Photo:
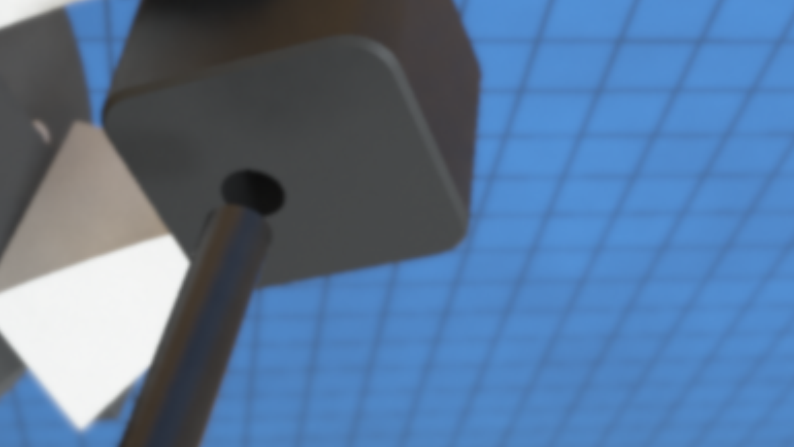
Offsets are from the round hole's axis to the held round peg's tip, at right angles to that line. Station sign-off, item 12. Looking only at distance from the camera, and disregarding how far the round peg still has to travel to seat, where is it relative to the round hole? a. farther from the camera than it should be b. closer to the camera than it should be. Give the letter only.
b
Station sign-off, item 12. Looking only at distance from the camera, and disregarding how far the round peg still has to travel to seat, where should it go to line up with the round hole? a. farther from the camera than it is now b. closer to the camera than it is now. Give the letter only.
a
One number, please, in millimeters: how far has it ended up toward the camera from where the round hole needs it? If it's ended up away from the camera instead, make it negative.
+6 mm
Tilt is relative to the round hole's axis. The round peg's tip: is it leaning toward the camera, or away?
toward
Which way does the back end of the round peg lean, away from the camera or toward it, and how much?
Away from the camera, 3 degrees.
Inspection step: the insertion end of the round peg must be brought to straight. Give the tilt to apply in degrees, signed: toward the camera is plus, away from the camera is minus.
-3°
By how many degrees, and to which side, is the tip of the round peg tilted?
5° to the right
